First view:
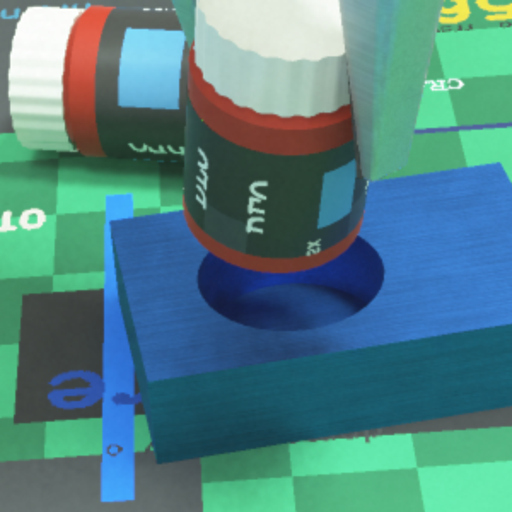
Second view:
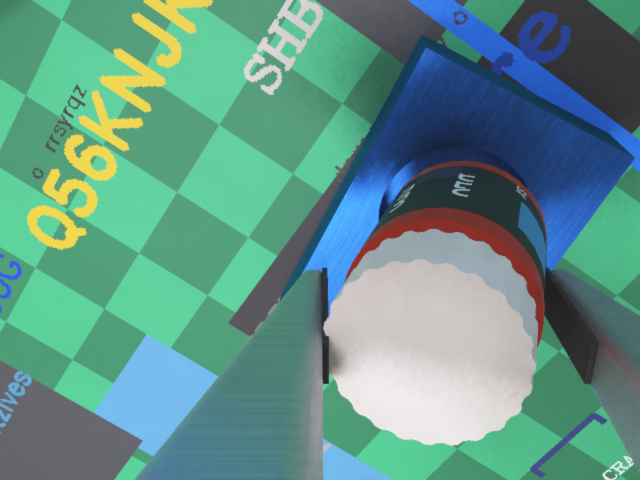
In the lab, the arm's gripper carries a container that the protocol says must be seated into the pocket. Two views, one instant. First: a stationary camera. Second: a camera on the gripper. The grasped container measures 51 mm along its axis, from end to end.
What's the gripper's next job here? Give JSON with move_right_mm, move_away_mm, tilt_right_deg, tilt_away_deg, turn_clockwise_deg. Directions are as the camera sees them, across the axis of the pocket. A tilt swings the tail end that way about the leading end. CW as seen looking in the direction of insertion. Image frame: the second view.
{"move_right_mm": -1.5, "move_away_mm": 2.8, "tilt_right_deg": 12, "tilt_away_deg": 5, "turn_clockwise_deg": 0}
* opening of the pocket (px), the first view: (290, 274)
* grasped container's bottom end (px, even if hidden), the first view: (272, 214)
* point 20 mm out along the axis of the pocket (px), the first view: (286, 185)
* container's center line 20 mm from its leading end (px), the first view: (279, 134)
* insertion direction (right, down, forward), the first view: [0.06, 0.77, 0.64]
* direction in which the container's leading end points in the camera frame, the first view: [-0.05, 0.63, 0.78]
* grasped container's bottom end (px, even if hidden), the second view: (464, 233)
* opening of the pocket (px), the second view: (454, 220)
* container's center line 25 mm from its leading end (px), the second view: (448, 283)
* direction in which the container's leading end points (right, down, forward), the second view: [0.31, -0.37, 0.88]
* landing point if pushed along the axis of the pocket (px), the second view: (458, 208)
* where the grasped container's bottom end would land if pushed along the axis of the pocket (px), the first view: (275, 278)
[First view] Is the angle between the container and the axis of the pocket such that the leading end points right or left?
left
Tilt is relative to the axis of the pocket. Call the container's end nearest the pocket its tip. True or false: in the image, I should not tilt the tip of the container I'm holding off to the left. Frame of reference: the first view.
True
